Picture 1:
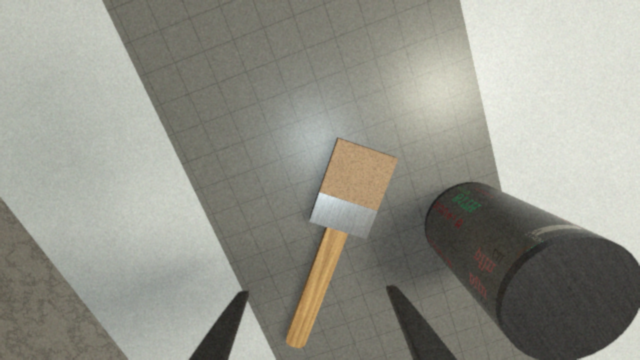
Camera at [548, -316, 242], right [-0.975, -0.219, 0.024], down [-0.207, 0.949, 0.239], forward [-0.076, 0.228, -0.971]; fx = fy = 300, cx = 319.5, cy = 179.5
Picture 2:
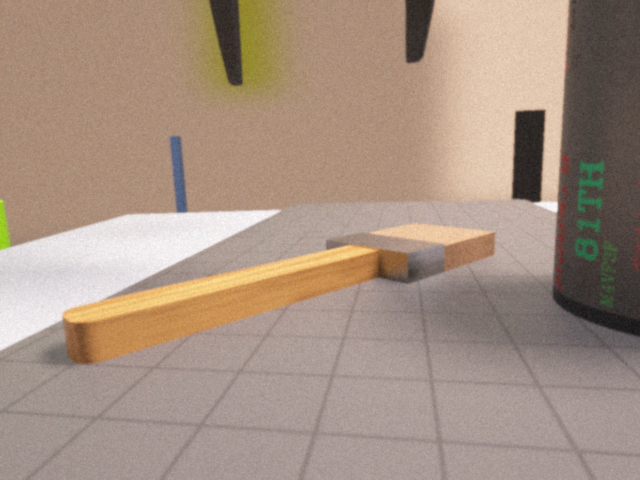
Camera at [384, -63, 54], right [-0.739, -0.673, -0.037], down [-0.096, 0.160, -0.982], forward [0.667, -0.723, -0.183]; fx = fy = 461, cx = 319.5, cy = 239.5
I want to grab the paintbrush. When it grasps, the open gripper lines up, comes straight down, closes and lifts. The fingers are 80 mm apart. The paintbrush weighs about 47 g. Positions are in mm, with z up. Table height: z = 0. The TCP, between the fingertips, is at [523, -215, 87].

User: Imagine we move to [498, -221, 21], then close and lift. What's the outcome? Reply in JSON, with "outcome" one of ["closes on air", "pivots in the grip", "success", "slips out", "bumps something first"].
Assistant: {"outcome": "closes on air"}

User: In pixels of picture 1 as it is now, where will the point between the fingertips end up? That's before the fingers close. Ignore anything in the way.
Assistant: [348, 239]

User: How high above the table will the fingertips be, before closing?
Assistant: 21 mm
